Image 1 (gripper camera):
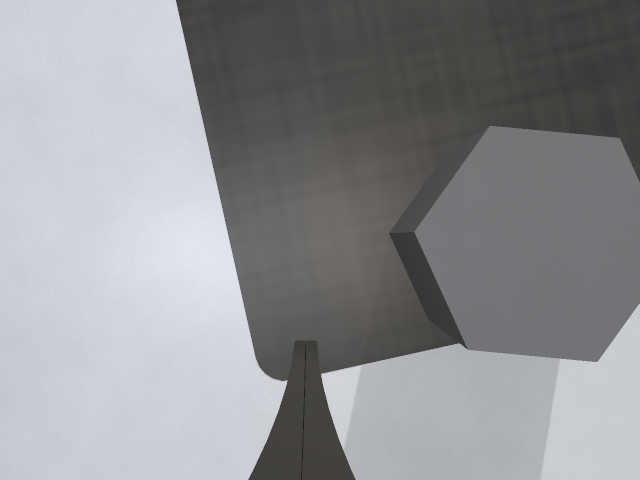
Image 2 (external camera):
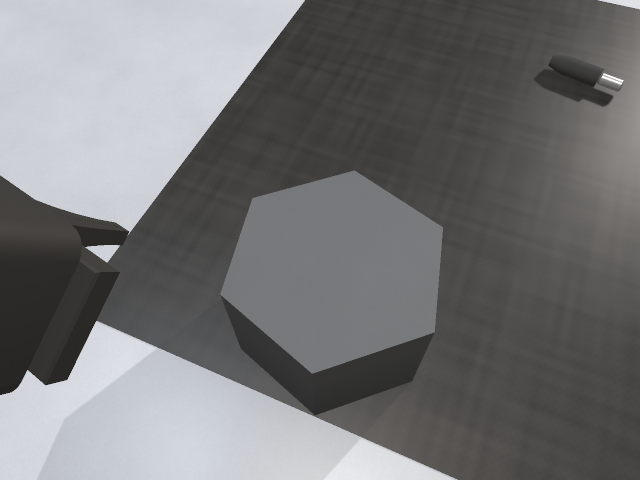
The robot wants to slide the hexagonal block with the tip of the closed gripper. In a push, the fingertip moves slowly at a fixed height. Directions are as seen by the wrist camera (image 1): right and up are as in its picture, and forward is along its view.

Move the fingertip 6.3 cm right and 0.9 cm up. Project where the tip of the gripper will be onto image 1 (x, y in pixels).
(530, 311)

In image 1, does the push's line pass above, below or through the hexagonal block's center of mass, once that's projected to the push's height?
Below it

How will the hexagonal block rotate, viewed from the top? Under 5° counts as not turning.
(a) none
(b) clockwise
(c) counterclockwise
c
